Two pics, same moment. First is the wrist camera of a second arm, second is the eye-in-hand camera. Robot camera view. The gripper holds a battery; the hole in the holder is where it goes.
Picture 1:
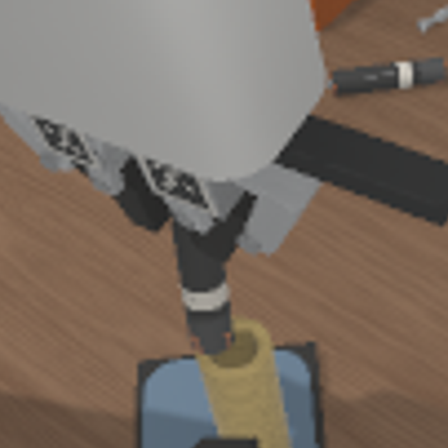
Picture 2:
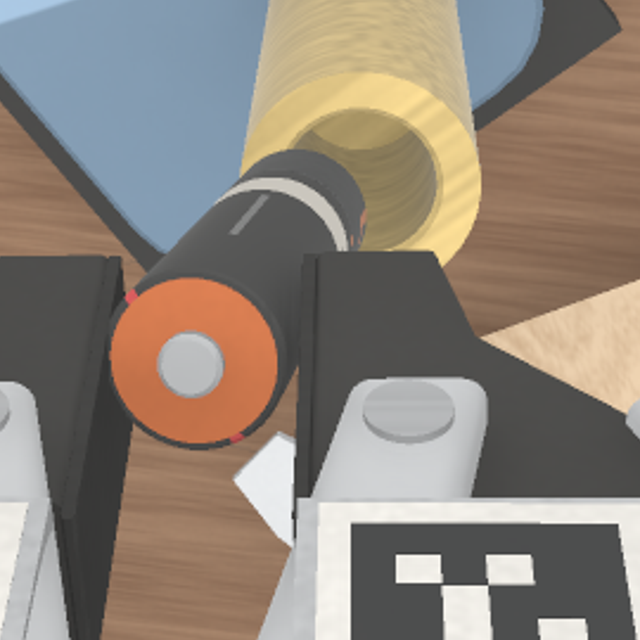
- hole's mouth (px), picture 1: [233, 347]
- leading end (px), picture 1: [212, 341]
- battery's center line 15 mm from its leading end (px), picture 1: [204, 291]
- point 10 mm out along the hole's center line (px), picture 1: [227, 320]
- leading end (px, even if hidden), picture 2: [298, 215]
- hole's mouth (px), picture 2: [359, 186]
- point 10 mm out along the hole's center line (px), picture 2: [358, 235]
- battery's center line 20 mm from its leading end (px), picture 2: [258, 270]
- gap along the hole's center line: 1 mm
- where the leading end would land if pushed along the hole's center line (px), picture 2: [299, 209]
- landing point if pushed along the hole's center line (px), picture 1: [213, 345]
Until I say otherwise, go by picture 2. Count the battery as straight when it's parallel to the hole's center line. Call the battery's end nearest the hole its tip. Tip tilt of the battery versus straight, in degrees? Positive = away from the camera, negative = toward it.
+11°
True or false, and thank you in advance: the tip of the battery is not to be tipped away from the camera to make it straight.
True
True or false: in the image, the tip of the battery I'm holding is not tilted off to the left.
True
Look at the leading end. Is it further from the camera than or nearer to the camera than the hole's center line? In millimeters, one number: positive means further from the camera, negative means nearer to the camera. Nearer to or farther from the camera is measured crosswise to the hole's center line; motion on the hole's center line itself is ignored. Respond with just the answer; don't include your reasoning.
2
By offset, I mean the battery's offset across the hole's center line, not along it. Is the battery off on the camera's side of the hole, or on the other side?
the other side
